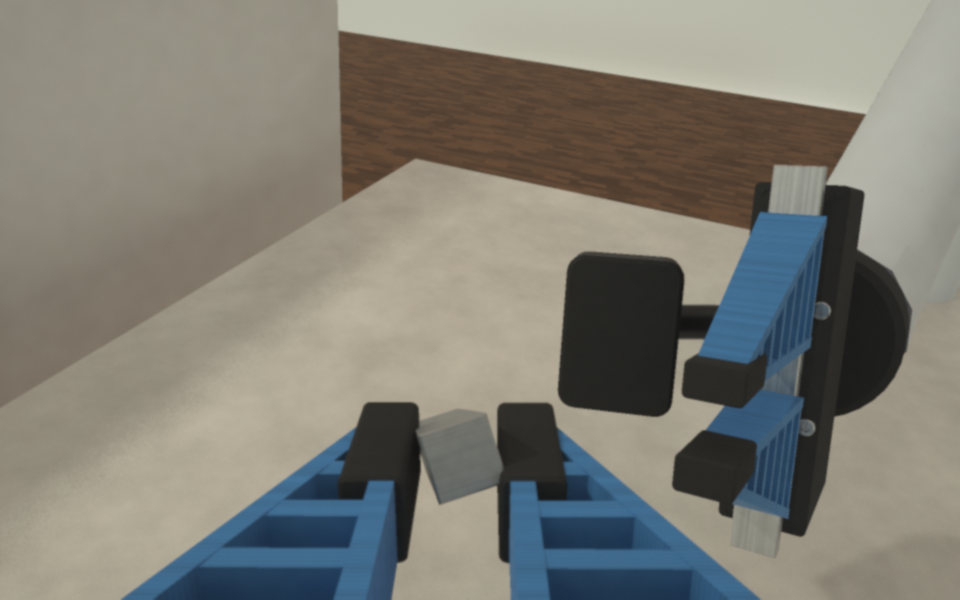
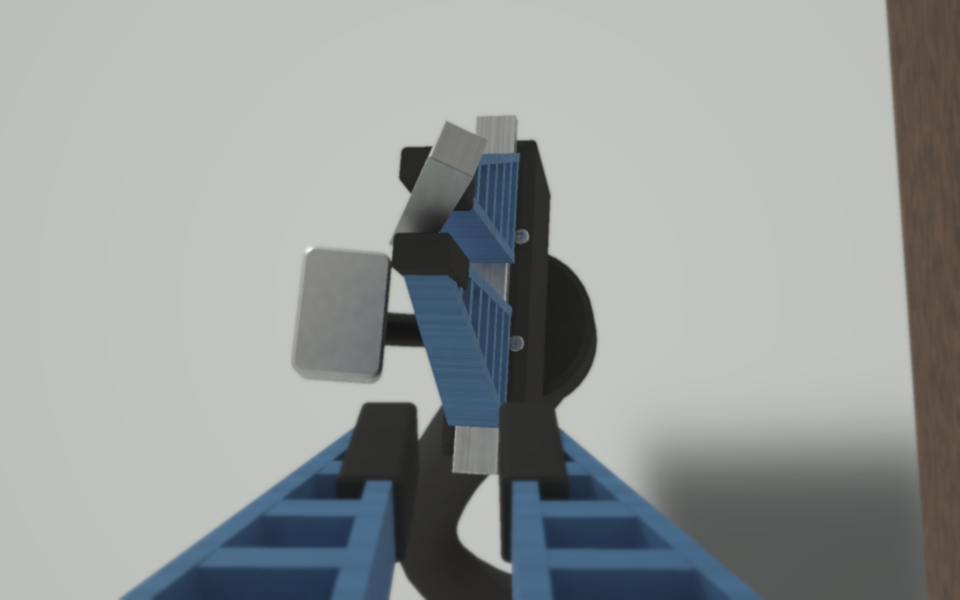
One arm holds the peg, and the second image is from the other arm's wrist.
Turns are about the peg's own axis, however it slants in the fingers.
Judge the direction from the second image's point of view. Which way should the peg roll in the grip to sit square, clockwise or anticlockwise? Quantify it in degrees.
anticlockwise, 18°
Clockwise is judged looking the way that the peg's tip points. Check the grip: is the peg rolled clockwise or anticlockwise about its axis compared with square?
anticlockwise
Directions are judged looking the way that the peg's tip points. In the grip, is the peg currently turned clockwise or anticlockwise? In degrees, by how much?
anticlockwise, 18°
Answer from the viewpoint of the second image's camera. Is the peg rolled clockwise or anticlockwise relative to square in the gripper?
clockwise
